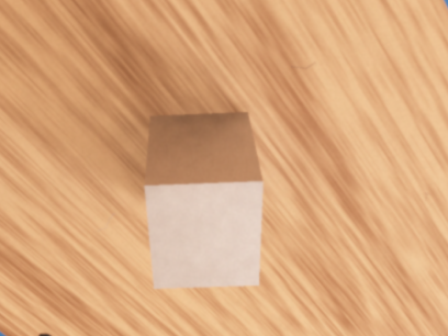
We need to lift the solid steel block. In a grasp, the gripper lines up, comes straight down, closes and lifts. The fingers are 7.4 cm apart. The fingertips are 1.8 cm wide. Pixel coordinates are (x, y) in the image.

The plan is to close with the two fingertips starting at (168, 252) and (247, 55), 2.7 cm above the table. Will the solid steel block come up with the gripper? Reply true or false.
false
